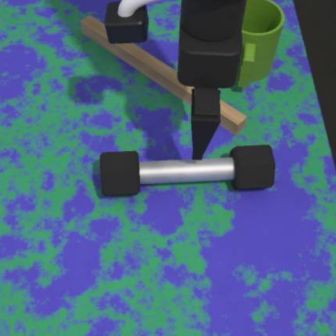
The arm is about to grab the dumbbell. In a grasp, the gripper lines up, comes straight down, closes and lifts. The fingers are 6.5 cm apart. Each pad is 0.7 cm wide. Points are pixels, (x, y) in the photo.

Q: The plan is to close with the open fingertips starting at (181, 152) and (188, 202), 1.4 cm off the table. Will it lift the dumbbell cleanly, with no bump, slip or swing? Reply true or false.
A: true
